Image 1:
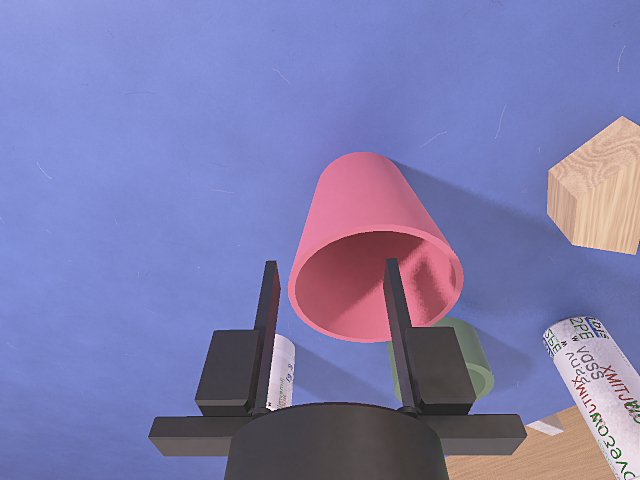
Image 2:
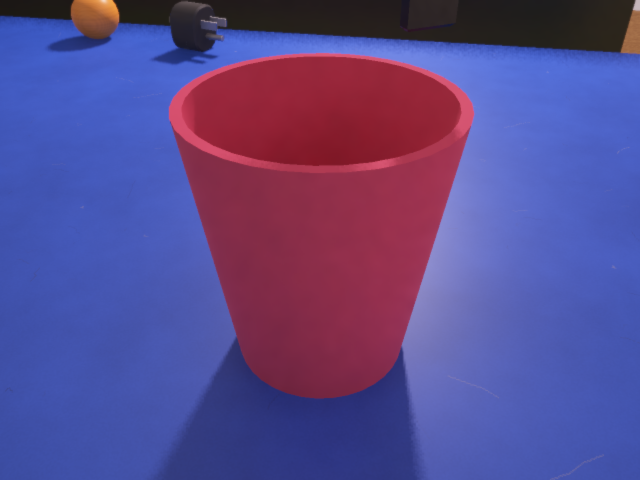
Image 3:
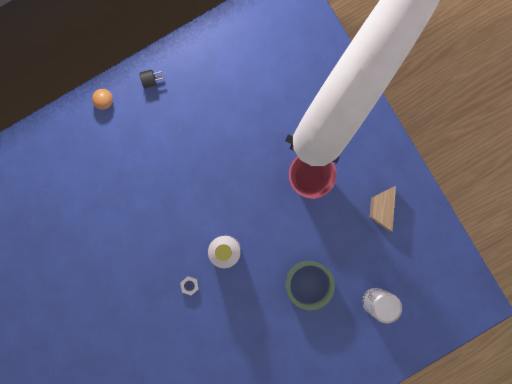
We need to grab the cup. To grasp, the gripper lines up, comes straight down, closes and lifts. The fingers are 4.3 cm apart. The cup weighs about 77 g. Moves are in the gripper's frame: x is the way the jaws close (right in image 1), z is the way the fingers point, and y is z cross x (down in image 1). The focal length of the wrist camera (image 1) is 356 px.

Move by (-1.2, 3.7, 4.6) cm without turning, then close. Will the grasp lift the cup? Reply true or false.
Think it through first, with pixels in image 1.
Open fingertips: (273, 261) and (347, 259)
Their height above the table: 6.5 cm
Way in: clear.
The fingers overlap it by 2.9 cm from their tips.
Width at the pads: 0.9 cm
Once gripped, the pads press on it about 5° from head-on.
Weight: about 77 g
Center of mass: (365, 230), 3.9 cm horizontally from the middle of where it's gripped
The pads can hold that.
Answer: true
